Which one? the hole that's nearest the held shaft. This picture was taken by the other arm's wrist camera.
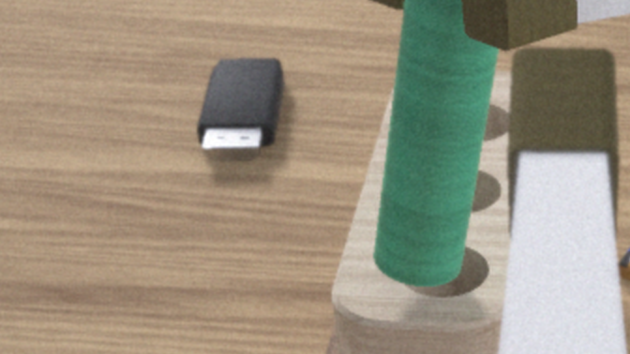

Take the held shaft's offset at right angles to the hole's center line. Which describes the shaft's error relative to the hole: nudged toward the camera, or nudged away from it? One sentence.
It's nudged toward the camera.
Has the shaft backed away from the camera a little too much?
No
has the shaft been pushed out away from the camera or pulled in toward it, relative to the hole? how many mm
pulled in toward the camera, 3.6 mm
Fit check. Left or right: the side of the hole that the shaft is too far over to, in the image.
Left
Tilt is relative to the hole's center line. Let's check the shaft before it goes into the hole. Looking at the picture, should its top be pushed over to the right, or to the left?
Left
